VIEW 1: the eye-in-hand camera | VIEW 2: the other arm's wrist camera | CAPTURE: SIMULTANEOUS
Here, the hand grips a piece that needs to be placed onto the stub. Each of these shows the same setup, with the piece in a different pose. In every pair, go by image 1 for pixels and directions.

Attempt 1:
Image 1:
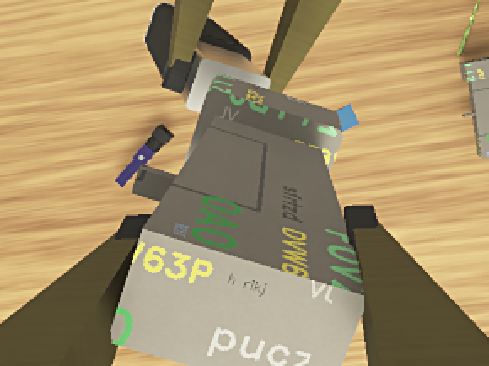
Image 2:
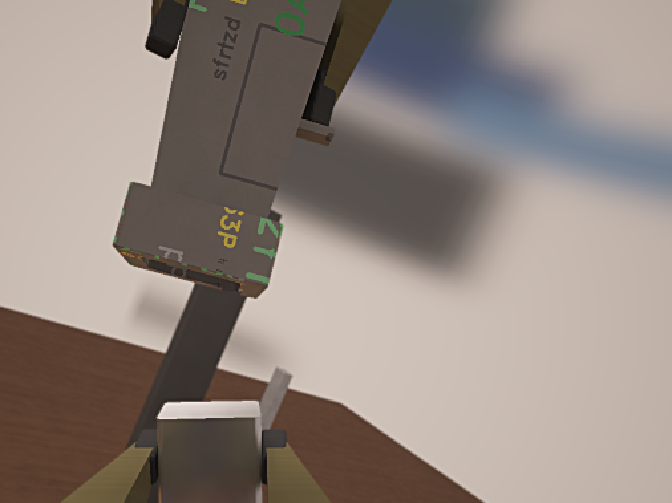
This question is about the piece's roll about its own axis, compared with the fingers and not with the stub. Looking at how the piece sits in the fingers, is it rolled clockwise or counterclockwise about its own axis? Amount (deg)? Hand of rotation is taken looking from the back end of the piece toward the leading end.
21 deg clockwise
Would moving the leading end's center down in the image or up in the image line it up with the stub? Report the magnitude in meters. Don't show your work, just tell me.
0.0049 m up
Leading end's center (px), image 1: [262, 139]
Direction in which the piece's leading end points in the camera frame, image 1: [-0.01, -0.23, 0.97]
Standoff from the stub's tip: 0.0314 m

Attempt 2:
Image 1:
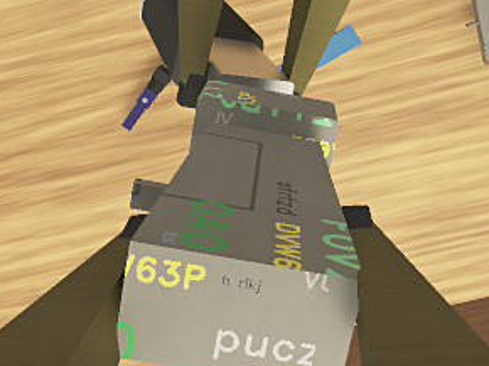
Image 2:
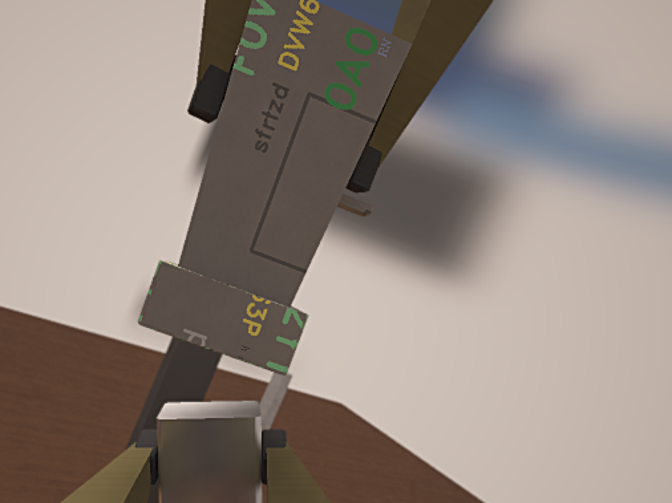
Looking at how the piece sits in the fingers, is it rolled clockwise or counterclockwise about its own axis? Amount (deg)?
14 deg clockwise
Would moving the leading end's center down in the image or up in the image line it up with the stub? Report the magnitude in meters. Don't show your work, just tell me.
0.0034 m up
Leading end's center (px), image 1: [262, 139]
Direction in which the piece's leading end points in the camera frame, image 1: [-0.01, -0.23, 0.97]
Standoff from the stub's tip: 0.0155 m

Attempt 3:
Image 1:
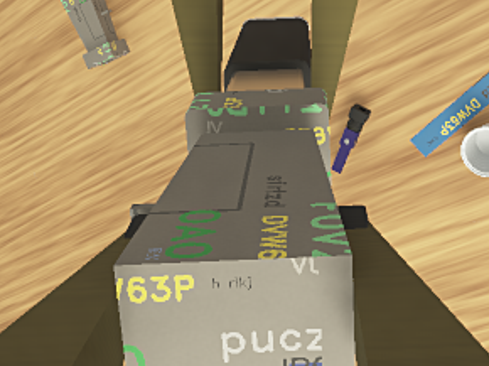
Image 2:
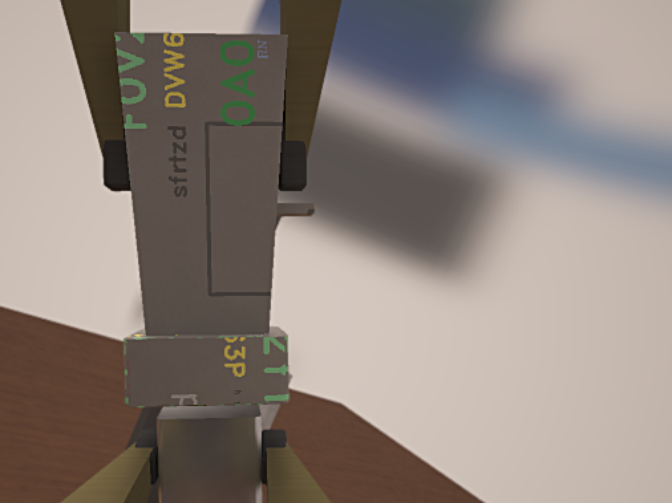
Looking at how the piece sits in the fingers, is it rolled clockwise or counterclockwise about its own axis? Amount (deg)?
0 deg
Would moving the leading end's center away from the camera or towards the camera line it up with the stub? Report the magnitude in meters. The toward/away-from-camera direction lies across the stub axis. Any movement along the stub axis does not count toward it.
0.0000 m
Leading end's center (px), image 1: [262, 139]
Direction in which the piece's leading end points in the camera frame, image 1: [-0.01, -0.23, 0.97]
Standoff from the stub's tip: 0.0040 m

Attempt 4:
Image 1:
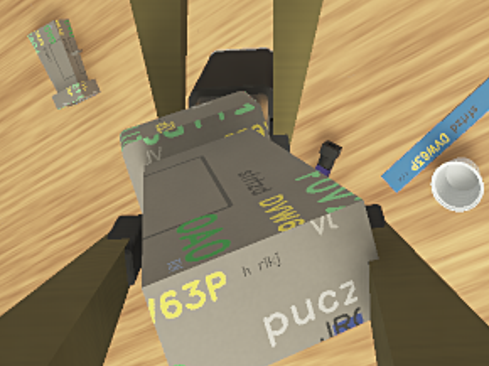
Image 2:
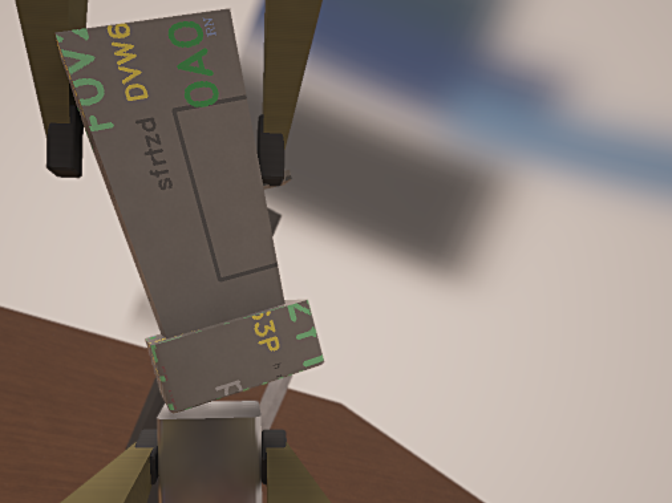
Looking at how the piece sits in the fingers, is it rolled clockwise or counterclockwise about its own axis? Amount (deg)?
13 deg counterclockwise
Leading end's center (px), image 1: [198, 158]
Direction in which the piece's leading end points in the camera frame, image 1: [-0.30, -0.14, 0.94]
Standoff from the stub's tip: 0.0073 m

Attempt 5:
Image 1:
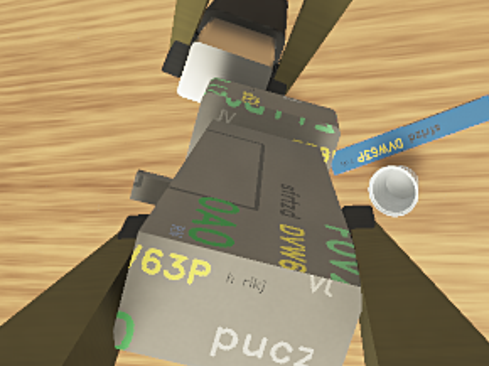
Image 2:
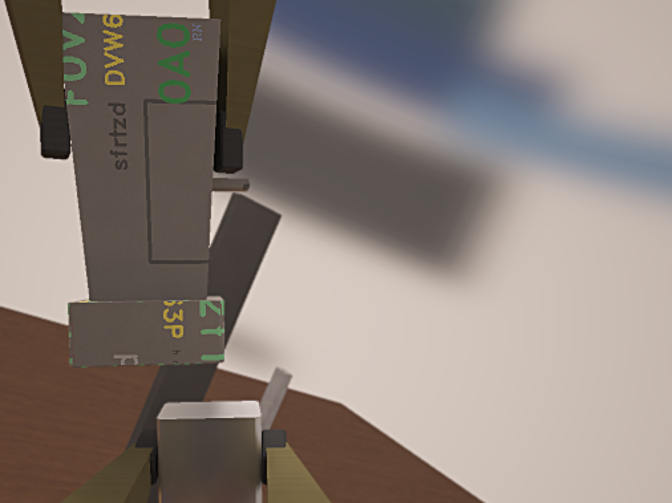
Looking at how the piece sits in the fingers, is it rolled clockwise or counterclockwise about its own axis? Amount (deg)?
18 deg clockwise
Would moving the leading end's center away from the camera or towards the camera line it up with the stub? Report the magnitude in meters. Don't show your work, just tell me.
0.0102 m towards
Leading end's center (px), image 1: [261, 141]
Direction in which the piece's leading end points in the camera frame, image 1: [-0.02, -0.22, 0.97]
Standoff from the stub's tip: 0.0115 m
